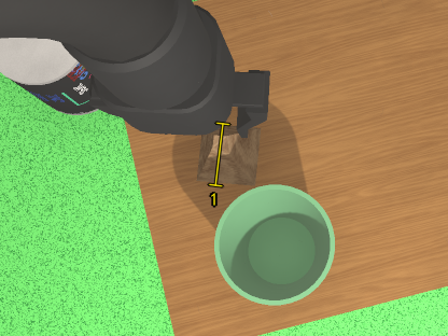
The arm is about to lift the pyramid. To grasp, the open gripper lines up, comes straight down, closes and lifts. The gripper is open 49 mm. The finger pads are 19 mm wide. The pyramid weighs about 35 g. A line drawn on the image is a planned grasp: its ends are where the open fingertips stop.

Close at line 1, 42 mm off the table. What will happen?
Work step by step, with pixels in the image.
Open fingertips: [215, 185] and [222, 123]
Way in: clear.
The fingers overlap it by 19 mm from their tips.
Width at the pads: 21 mm
Once gripped, the pads press on it about 20° from head-on.
Weight: about 35 g
Center of mass: [226, 150], 2 mm horizontally from the middle of where it's gripped
The pads can hold that.
Answer: It's held firmly, and lifts cleanly.
